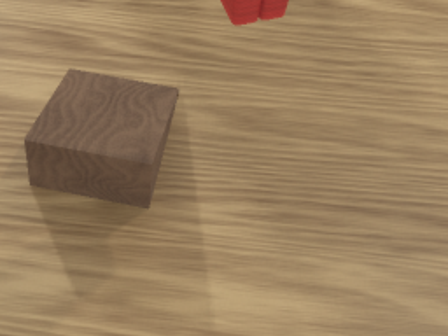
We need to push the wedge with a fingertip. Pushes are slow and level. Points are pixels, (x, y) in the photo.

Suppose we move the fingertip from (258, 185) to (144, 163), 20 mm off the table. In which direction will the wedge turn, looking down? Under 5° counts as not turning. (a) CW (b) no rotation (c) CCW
a
